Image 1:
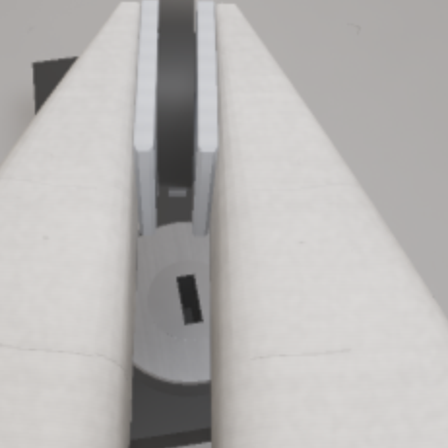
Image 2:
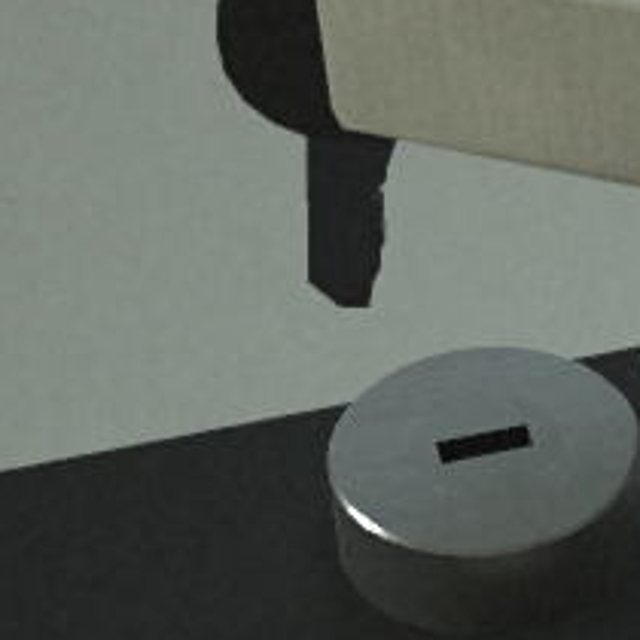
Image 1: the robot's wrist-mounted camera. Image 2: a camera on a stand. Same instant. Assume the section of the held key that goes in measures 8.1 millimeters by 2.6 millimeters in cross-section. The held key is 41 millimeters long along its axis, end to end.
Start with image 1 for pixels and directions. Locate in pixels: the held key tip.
(177, 188)
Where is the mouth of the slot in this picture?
(189, 299)
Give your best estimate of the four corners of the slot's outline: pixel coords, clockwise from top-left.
(175, 276), (194, 273), (203, 322), (184, 325)
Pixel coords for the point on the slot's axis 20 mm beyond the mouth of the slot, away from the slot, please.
(194, 254)
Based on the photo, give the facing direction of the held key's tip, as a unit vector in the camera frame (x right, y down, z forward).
[0.02, 0.48, 0.88]
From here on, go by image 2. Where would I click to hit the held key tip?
(355, 299)
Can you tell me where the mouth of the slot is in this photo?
(484, 444)
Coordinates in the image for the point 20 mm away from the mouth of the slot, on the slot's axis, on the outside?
(470, 277)
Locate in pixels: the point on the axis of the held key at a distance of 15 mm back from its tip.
(355, 163)
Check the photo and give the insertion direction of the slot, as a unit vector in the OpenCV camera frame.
[-0.02, 0.79, 0.61]
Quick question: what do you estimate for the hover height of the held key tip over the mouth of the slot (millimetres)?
20 mm
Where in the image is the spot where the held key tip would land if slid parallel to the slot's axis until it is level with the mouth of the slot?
(375, 470)
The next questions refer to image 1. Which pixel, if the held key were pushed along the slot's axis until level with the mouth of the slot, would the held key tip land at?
(175, 243)
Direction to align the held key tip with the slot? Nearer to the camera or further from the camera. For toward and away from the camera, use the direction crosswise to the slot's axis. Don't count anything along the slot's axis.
Nearer
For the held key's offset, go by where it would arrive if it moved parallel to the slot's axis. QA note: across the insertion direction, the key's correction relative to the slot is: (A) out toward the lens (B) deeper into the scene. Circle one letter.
A
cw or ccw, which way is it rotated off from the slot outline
cw
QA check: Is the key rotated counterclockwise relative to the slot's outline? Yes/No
No
